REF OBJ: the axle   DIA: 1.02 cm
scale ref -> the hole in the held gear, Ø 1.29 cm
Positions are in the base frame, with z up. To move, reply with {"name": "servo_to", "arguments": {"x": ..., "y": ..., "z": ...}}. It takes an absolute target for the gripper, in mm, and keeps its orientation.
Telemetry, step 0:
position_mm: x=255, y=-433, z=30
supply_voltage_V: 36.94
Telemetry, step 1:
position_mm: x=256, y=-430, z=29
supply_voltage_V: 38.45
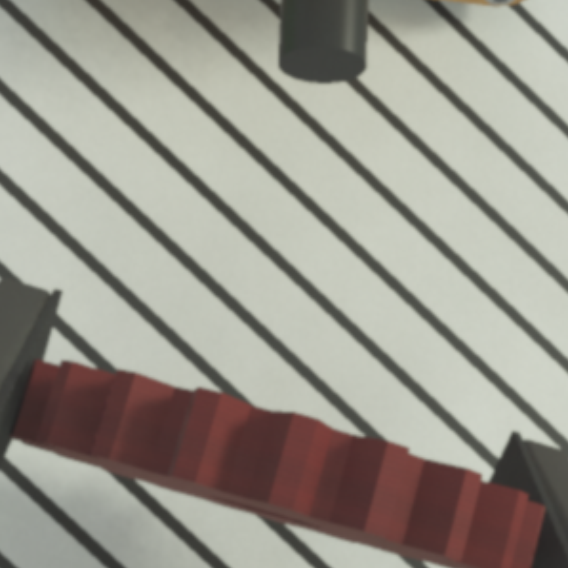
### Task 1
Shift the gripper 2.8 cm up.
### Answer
{"name": "servo_to", "arguments": {"x": 256, "y": -430, "z": 57}}

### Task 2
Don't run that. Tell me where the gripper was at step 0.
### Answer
x=255, y=-433, z=30

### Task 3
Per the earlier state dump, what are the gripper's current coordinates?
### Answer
x=256, y=-430, z=29
